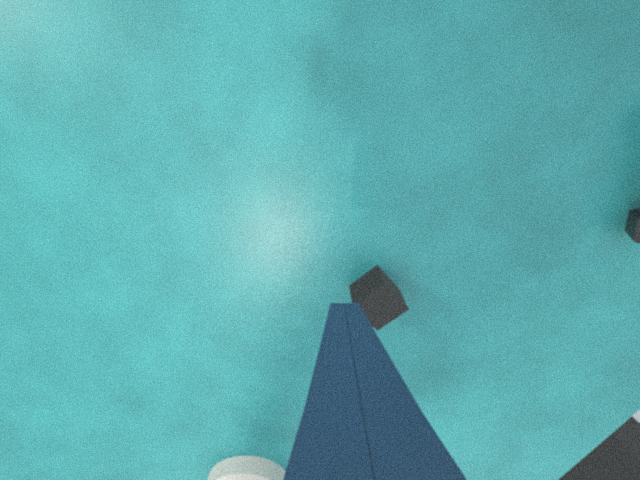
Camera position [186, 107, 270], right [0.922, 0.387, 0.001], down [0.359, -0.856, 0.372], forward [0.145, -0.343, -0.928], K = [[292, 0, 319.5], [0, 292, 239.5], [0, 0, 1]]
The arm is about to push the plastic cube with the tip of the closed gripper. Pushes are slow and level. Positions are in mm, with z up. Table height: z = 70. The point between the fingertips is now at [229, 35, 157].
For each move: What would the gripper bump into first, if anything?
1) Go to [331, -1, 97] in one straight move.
Nothing
